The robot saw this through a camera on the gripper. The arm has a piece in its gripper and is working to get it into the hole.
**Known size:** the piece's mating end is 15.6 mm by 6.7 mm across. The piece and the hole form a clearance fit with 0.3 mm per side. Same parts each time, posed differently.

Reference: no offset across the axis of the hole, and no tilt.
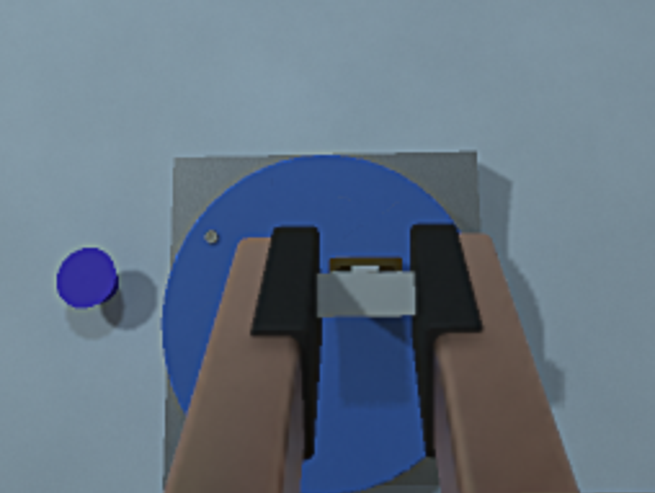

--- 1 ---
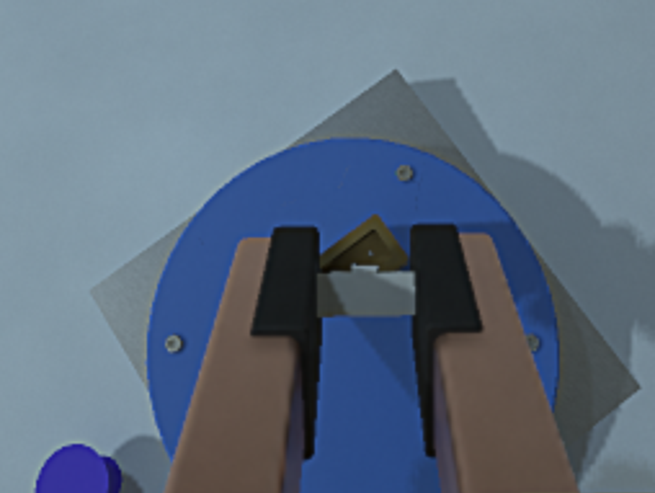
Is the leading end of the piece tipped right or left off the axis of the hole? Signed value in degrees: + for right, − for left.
-3
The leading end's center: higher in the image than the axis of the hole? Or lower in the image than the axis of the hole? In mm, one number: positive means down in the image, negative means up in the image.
+5.0
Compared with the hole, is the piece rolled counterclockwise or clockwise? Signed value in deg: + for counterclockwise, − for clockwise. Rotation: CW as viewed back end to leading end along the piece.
-35
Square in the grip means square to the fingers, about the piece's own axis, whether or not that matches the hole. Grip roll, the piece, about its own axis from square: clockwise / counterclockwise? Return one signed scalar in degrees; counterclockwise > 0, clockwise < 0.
0
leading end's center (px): (365, 289)

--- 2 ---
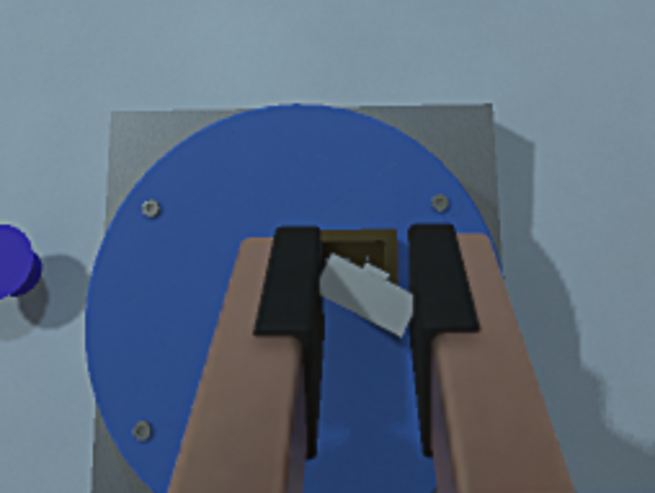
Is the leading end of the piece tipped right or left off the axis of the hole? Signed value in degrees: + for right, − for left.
0
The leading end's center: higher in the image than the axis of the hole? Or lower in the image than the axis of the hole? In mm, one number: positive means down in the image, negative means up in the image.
+5.8
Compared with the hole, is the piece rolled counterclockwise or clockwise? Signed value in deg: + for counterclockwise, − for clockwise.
-27
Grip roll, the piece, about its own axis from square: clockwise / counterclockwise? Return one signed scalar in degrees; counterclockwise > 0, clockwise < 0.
-27
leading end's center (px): (366, 289)

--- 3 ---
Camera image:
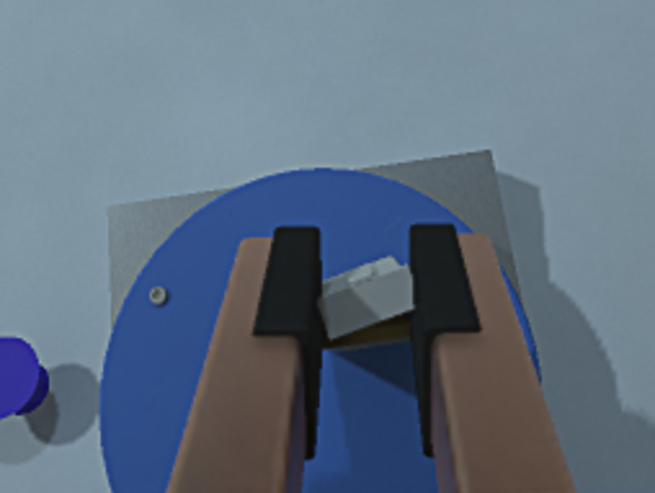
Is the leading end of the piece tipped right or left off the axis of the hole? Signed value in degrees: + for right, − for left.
-5
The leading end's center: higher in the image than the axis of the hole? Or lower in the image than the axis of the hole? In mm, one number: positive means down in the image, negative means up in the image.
-4.9
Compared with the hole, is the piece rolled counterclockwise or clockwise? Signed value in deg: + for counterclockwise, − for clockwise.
+11
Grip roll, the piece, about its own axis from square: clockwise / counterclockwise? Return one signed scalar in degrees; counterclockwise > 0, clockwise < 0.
+18
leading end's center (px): (361, 284)
